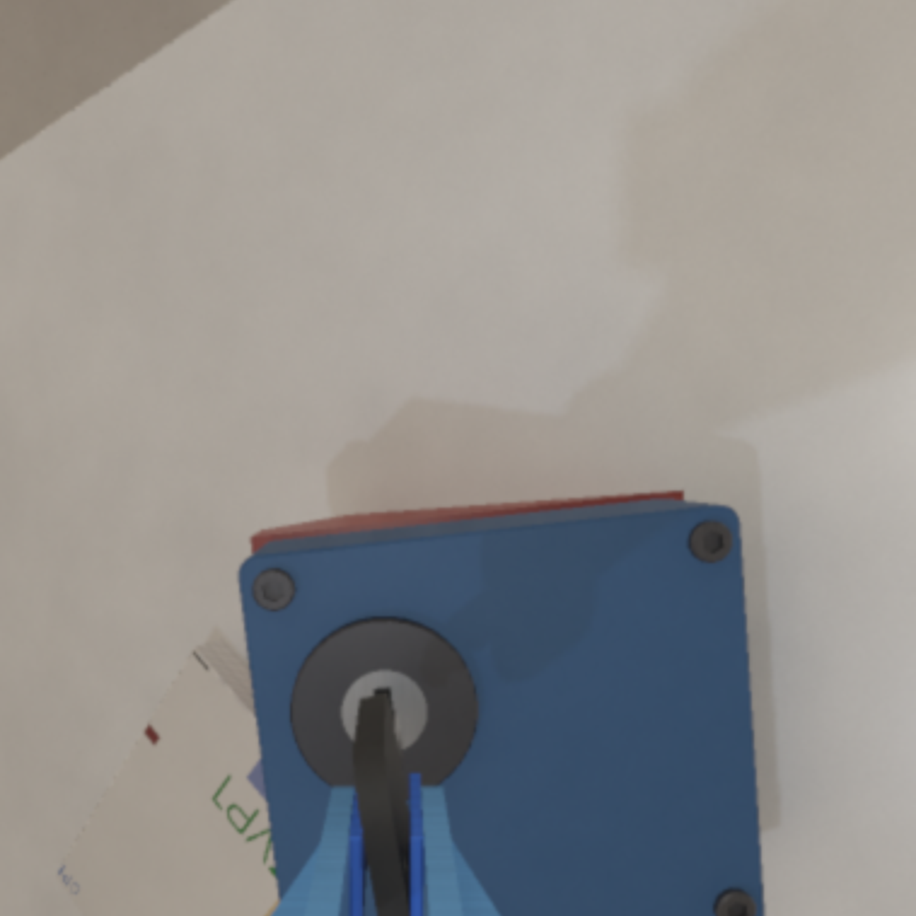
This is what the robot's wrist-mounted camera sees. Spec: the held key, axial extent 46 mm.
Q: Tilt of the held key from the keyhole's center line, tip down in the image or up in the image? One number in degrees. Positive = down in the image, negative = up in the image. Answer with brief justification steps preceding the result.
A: Tip at [392, 727]
30 mm back along its center line: [390, 819]
If it were straight, that would be at [400, 803]
The difference has a component of 16.8 px down in the image
At about 8.7 px/mm, that's 16.8 / 8.7 = 1.9 mm
Its tail end leans asin(1.9 / 30) = 4° that way, so its tip points up in the image
=> -4
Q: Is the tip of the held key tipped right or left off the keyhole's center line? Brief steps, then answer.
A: Tip at [392, 727]
30 mm back along its center line: [390, 819]
If it were straight, that would be at [400, 803]
The difference has a component of 9.5 px left
At about 9.02 px/mm, that's 9.5 / 9.02 = 1.1 mm
Its tail end leans asin(1.1 / 30) = 2° that way, so its tip points right
=> right
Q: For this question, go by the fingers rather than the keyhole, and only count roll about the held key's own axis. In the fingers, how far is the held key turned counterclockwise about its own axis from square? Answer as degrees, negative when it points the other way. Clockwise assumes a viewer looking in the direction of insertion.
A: 9
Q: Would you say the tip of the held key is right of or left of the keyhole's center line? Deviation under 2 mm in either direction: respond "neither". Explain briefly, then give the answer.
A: Tip at [392, 727], keyhole at [384, 712]
Gap along the axis ≈ 11.9 mm
Pushed straight in, it lands at [390, 706]
Its miss has a component of 5.8 px right
Scale that way ≈ 6.43 px/mm
Offset = 5.8 / 6.43 = 0.9 mm
=> neither
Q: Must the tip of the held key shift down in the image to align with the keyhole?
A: yes
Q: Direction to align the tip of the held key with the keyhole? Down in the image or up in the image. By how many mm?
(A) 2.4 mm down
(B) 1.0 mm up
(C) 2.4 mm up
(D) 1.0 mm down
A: D
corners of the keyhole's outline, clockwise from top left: [373, 688], [390, 686], [395, 735], [378, 737]
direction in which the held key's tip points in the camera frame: [0.00, -0.18, 0.98]
